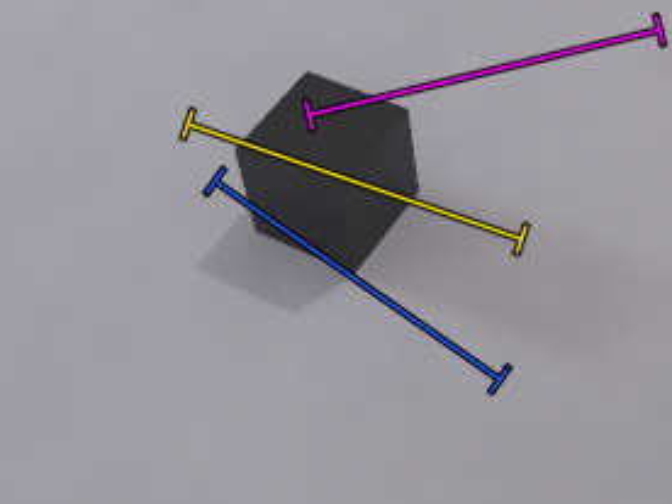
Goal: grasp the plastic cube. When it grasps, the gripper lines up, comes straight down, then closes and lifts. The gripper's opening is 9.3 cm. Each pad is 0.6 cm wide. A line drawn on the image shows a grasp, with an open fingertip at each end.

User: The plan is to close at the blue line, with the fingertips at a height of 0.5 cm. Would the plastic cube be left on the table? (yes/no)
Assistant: yes
